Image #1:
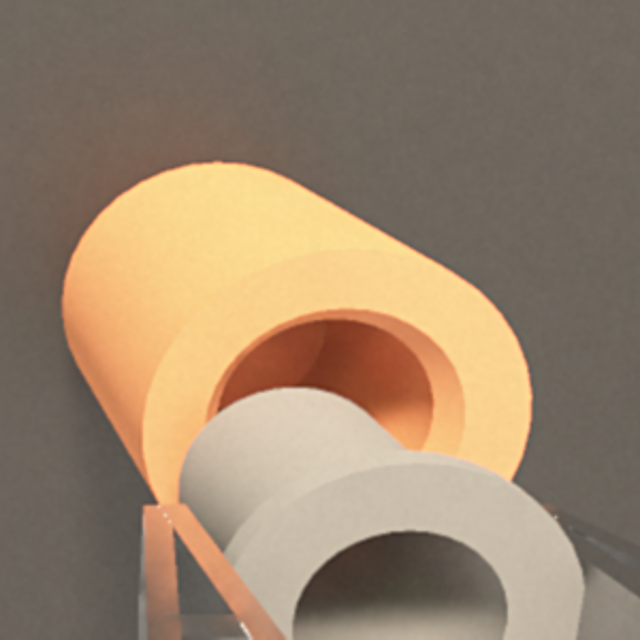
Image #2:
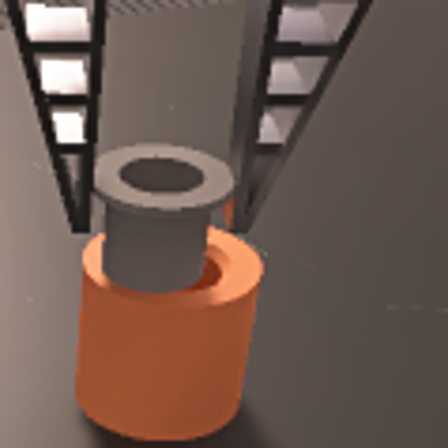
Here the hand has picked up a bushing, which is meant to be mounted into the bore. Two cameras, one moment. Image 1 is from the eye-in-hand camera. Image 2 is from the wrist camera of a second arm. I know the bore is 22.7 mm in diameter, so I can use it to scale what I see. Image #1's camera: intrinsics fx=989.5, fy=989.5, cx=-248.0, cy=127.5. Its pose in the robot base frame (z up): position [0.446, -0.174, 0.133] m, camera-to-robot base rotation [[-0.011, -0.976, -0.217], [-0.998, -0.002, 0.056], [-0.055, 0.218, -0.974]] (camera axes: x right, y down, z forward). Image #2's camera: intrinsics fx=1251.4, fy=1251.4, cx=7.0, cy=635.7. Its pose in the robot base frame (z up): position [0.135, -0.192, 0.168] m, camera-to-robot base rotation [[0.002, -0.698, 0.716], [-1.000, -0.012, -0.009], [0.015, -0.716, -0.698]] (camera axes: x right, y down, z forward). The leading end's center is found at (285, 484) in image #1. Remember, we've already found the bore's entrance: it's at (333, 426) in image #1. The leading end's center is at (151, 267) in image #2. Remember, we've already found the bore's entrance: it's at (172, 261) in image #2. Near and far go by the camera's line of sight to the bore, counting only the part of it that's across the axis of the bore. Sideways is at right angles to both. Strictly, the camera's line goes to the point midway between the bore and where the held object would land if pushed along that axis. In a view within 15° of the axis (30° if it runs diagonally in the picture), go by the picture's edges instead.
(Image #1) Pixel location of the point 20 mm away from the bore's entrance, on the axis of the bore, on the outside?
(453, 544)
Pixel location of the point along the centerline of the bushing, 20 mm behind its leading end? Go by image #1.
(394, 616)
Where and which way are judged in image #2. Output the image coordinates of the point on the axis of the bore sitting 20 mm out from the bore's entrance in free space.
(182, 174)
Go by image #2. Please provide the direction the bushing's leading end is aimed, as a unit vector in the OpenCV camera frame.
[-0.02, 0.72, 0.70]
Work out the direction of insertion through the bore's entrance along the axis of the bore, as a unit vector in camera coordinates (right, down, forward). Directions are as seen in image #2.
[-0.02, 0.72, 0.70]
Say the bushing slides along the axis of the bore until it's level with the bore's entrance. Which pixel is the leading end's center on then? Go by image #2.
(151, 274)
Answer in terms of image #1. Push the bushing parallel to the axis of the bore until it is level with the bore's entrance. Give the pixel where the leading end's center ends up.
(278, 475)
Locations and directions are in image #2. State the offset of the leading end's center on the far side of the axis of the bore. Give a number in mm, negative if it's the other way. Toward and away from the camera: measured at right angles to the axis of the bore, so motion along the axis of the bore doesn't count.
-6.6
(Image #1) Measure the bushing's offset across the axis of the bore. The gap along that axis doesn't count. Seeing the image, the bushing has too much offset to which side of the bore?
The left
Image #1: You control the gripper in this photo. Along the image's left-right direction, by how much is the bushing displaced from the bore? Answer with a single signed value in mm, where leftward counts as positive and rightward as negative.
+7.8 mm
